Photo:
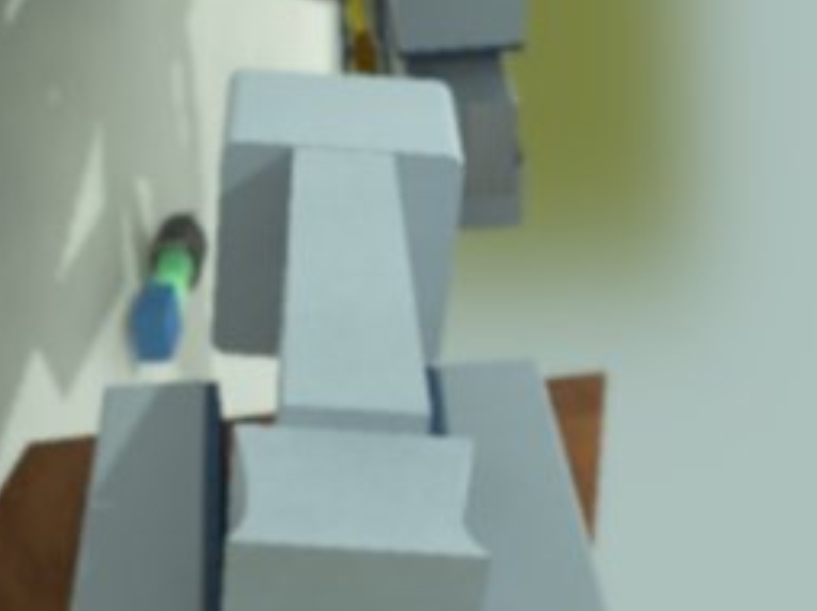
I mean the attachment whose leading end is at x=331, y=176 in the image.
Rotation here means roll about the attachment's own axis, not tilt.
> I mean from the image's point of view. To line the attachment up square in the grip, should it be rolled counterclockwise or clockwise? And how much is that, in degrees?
counterclockwise, 8 degrees
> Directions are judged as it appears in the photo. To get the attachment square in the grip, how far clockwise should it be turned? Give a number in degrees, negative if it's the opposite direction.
-8
